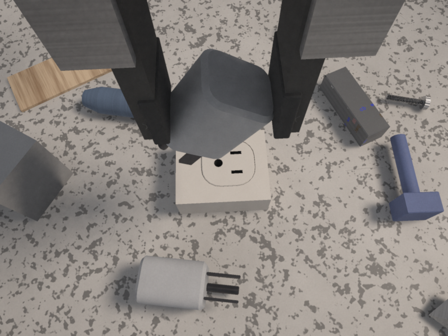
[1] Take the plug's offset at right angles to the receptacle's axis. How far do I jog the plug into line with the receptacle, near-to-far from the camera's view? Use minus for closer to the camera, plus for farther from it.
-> +10.7 mm
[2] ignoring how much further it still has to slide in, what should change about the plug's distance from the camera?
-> make it farther
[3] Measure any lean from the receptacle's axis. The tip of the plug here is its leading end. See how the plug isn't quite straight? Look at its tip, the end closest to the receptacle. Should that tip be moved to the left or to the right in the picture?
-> Right
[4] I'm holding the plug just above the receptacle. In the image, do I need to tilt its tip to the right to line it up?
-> Yes
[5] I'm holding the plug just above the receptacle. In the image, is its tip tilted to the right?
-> No
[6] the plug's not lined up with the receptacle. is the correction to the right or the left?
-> to the right
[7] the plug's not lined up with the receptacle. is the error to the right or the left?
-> to the left
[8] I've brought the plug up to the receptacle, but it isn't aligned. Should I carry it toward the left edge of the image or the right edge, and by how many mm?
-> The right edge, 26.4 mm
